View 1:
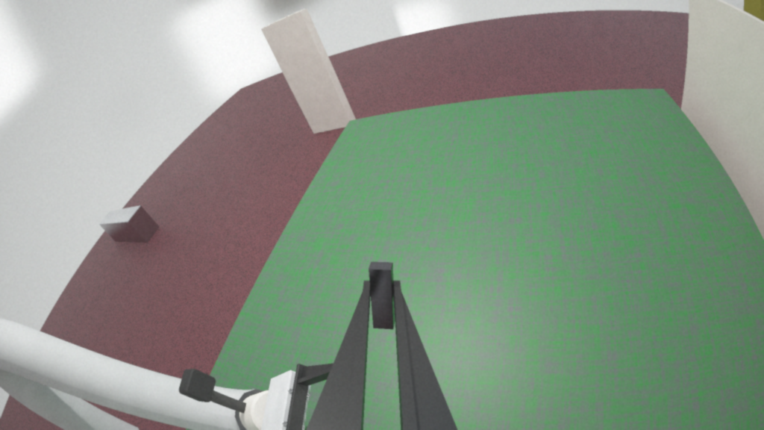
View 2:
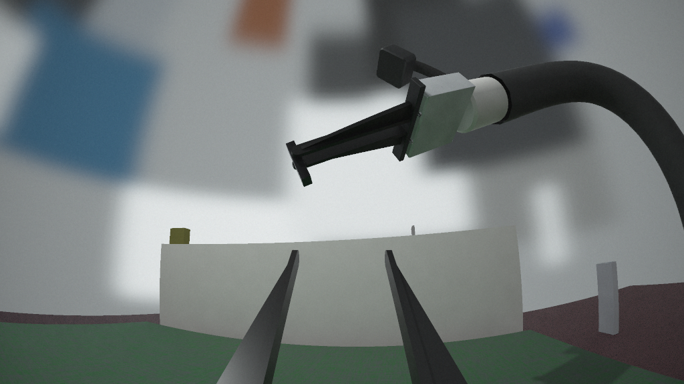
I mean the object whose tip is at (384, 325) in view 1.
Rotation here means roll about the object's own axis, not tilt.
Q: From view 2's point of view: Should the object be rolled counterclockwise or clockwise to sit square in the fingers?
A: clockwise
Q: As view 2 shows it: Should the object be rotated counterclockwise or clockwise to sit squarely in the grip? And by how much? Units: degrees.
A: clockwise, 9 degrees
